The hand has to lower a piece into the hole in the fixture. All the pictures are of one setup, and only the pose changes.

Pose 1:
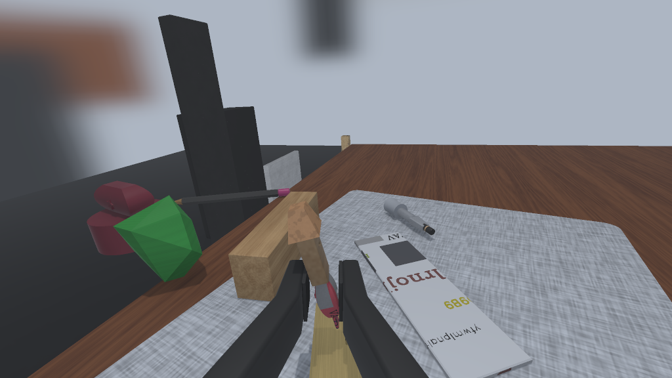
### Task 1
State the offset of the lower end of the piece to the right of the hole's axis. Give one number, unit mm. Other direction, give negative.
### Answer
-4.5
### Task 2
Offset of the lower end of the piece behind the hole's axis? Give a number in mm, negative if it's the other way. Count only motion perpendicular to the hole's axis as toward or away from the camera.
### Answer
0.6
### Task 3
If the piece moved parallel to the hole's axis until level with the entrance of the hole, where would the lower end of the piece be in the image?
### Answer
(338, 338)

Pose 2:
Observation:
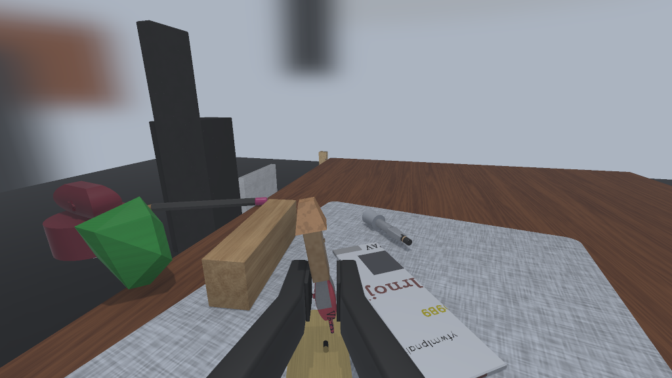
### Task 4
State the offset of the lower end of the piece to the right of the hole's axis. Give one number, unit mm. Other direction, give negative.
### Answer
3.2
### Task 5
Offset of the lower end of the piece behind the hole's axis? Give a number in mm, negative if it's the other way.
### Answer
1.2
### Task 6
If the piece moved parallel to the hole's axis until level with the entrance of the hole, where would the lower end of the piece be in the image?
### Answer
(332, 344)

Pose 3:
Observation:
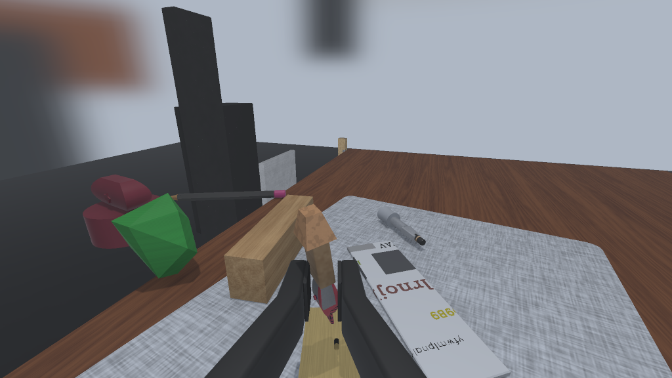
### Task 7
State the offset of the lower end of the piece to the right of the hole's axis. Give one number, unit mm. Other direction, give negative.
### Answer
-3.1
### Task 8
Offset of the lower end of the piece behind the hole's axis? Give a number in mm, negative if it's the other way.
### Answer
0.7
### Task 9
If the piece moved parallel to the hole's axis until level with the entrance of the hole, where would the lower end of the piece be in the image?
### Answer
(330, 342)

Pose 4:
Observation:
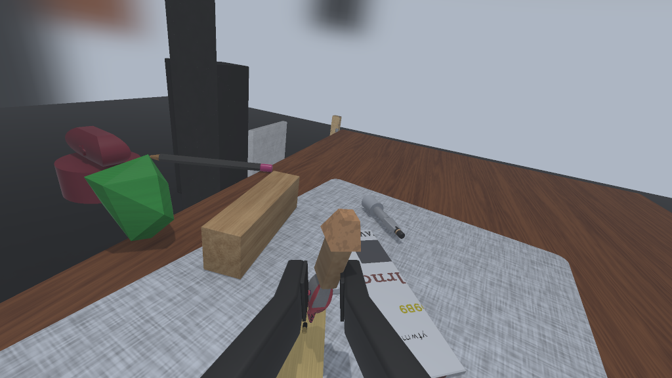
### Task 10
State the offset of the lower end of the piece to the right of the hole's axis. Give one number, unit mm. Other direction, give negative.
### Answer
1.7
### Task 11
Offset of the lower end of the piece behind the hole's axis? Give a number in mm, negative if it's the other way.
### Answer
-2.5
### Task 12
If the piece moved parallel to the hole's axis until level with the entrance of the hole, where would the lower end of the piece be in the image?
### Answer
(307, 332)

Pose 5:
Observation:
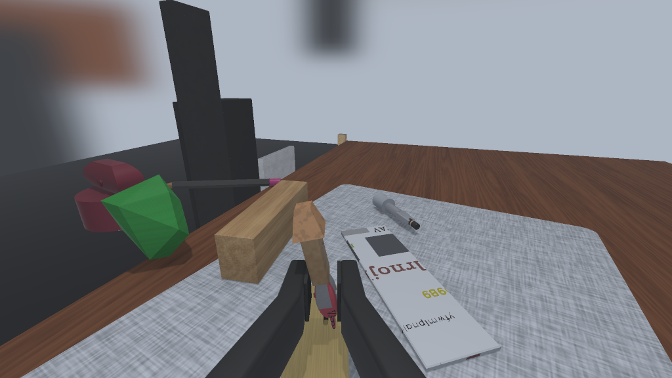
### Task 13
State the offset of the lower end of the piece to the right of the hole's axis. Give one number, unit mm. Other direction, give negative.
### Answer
4.1
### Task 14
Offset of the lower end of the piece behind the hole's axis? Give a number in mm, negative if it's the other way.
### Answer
-5.8
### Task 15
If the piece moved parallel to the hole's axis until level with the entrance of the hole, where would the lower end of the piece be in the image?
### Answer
(334, 328)

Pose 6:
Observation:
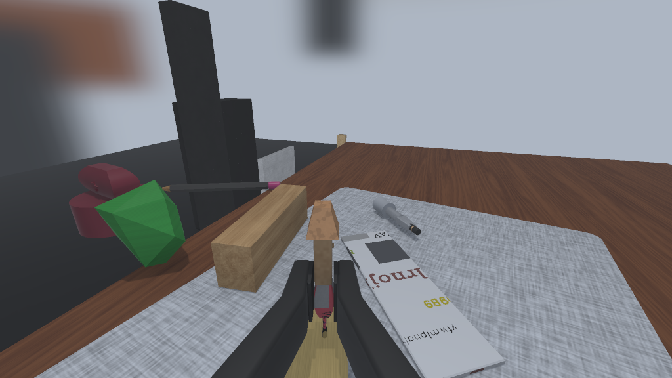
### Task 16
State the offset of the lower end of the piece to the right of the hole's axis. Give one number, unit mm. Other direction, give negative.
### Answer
0.0
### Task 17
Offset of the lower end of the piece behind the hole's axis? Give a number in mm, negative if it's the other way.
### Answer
0.0
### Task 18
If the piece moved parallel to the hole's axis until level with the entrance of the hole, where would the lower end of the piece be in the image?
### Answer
(324, 331)

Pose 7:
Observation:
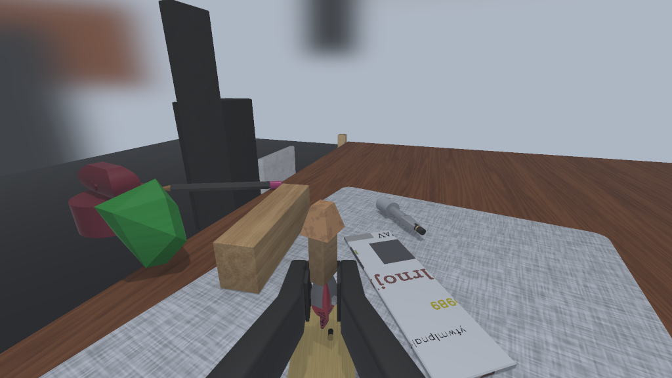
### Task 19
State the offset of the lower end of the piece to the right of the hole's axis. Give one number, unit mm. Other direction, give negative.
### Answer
-2.8
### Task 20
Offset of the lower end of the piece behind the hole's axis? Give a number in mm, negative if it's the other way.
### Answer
3.4
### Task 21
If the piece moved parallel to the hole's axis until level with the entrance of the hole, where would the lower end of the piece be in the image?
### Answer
(324, 329)

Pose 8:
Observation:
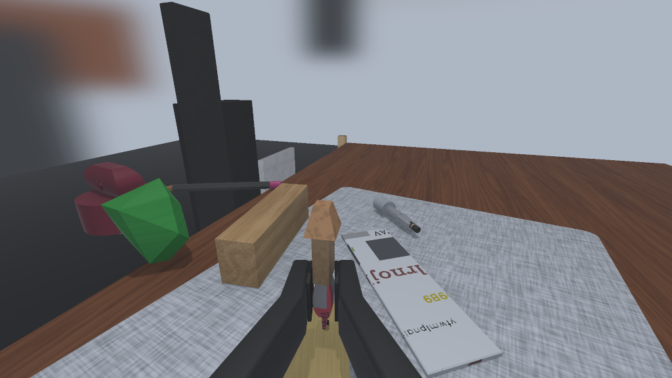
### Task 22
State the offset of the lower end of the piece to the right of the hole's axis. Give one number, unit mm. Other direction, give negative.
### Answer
-0.9
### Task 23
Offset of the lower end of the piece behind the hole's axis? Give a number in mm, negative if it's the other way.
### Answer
-4.1
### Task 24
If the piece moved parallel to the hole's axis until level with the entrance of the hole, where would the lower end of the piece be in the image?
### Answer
(325, 331)
